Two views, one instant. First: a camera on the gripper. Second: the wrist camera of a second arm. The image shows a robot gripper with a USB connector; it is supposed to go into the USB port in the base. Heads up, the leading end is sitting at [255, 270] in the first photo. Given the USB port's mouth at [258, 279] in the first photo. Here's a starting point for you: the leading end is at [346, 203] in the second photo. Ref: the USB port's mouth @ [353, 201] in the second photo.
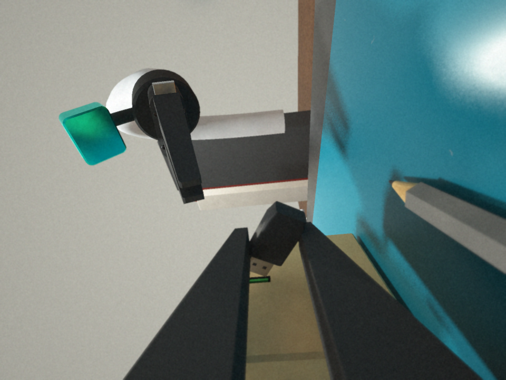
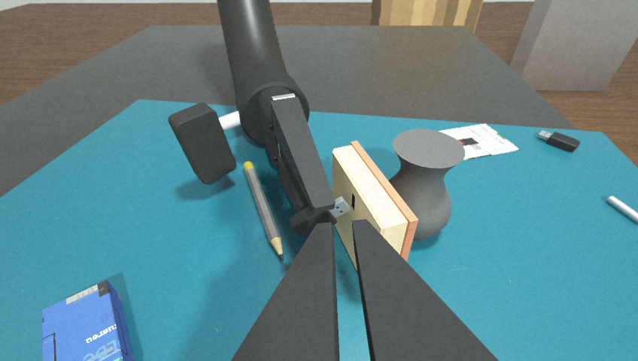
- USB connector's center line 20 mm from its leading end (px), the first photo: [271, 242]
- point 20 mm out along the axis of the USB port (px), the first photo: [254, 245]
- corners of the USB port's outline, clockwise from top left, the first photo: [246, 277], [270, 275], [270, 282], [246, 283]
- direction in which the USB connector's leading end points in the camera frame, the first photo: [-0.39, 0.79, 0.48]
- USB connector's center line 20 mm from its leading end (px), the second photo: [320, 216]
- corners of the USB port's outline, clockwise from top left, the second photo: [352, 192], [355, 197], [354, 210], [351, 206]
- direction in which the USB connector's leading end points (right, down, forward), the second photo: [0.86, -0.46, -0.24]
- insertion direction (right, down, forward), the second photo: [0.95, -0.21, 0.23]
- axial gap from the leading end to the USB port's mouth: 5.5 mm
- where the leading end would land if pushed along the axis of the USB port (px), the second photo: [353, 201]
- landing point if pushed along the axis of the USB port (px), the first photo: [256, 278]
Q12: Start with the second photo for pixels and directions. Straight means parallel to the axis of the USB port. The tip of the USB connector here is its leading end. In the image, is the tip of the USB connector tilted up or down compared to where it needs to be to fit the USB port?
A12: up
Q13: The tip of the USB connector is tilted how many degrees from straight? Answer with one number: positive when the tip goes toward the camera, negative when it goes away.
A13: +29°
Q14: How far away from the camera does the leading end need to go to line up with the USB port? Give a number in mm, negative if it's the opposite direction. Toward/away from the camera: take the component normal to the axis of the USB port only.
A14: 1.3
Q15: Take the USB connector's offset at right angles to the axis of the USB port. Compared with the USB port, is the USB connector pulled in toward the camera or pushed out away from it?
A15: Pulled in
